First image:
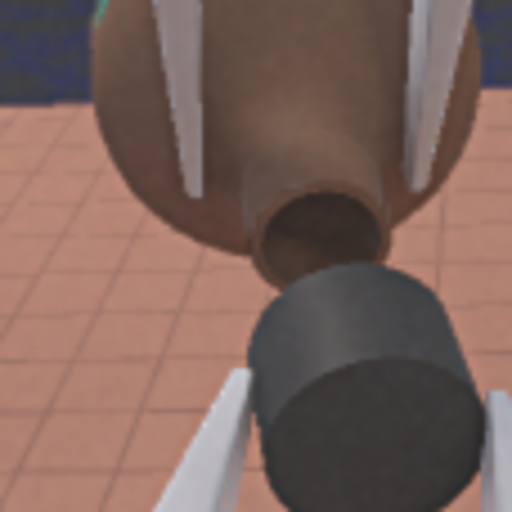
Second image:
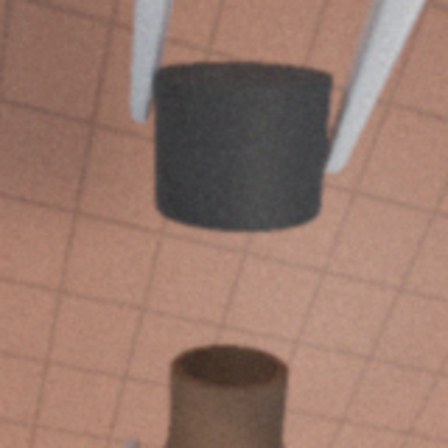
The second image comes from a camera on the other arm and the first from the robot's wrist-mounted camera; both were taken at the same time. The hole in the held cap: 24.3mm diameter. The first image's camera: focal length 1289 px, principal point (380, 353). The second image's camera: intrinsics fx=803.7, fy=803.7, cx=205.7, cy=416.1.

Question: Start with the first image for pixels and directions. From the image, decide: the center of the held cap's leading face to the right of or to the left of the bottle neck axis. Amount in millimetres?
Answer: Right, 0.9 mm
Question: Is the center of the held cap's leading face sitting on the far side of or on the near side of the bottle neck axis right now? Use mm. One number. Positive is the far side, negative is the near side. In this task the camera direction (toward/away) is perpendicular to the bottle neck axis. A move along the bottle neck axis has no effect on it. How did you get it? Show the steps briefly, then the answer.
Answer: The first image: leading end at (350, 350), bottle neck at (321, 242)
The second image: leading end at (237, 207), bottle neck at (229, 365)
Let g be the gap along the axis, d the offset away from the first image's camera, and s the offset to the right in the first image
s ≈ 0.9 mm
In the first image it looks 14.7 mm out along the axis: 0.58 g + 0.81 d = 14.7
In the second image it looks 26.2 mm out along the axis: 0.92 g + 0.38 d - 0.08 s = 26.2
Solving: g = 29.9 mm, d = -3.3 mm
Final answer: -3.3
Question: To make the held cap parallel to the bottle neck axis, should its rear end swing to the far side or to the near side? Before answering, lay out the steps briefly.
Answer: If it were straight, the held cap would be seen about 40° from end-on
It's seen about 37° from end-on
Its rear end leans 40 - 37 = 3° to the near side, so its leading end points to the far side
Final answer: Far side
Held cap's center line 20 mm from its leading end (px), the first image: (376, 447)
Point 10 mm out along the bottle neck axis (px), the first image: (329, 281)
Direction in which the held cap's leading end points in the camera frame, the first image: [-0.17, -0.58, 0.80]
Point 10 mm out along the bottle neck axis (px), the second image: (232, 314)
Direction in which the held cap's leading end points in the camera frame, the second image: [-0.02, 0.86, 0.51]
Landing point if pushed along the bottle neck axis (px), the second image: (228, 372)
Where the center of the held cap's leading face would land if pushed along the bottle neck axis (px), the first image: (323, 224)
